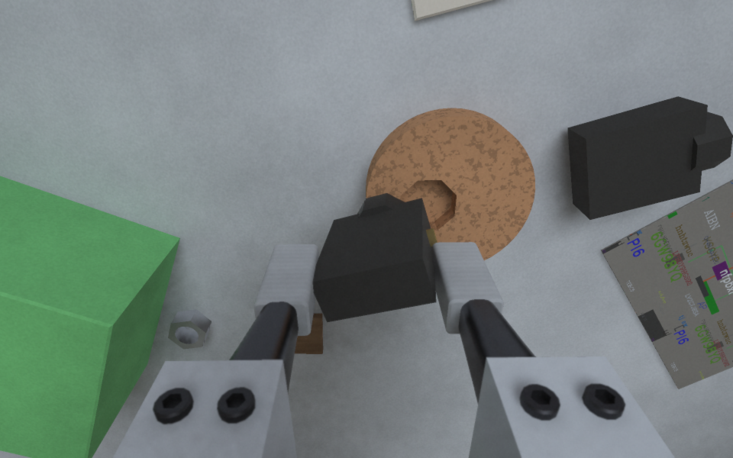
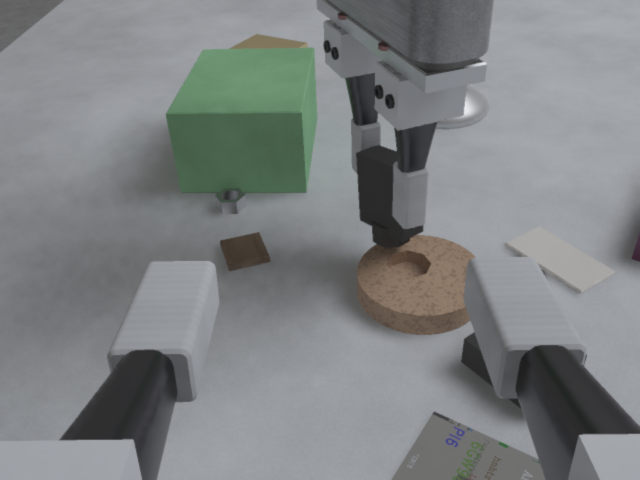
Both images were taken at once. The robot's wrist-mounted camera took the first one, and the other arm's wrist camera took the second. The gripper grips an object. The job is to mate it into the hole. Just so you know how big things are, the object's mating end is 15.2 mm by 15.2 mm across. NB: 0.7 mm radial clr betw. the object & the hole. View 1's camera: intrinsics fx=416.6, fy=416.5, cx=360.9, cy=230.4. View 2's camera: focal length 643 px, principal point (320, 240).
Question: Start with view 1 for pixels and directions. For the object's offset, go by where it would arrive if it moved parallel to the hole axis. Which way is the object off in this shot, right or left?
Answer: It's off to the left.
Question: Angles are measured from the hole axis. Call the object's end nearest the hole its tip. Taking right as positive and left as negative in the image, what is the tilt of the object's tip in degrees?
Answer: 7°
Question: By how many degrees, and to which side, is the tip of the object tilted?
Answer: 7° to the right
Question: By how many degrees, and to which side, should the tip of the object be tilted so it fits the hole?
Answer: 7° to the left
